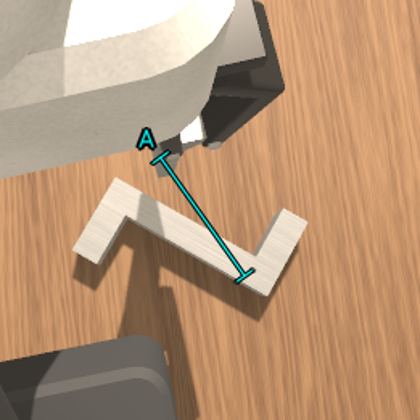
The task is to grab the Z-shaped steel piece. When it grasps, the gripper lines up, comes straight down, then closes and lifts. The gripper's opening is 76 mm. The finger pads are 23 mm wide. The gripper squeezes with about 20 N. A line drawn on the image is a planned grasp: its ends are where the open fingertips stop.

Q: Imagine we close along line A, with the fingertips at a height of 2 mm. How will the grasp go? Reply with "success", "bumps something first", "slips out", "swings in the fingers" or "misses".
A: bumps something first
